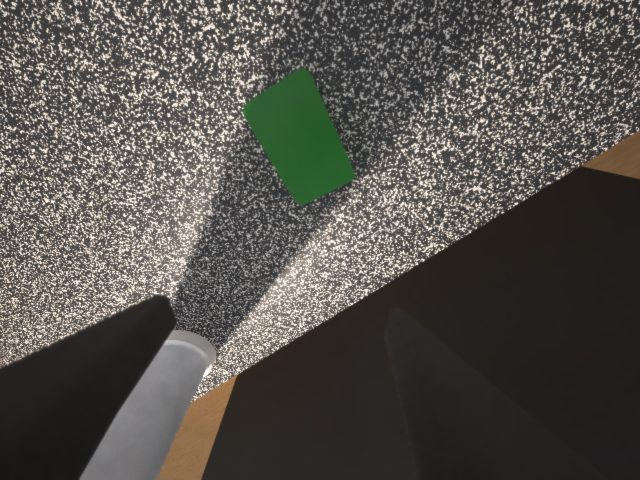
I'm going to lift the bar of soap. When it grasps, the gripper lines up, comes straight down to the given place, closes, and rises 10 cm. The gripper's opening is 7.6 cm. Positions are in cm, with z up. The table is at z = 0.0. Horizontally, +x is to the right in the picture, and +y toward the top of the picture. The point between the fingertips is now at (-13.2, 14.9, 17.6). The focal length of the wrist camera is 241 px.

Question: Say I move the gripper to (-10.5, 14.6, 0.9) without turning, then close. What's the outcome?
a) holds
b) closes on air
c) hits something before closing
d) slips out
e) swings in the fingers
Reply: c

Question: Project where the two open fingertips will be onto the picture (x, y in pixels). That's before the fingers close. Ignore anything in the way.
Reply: (299, 186) and (378, 190)
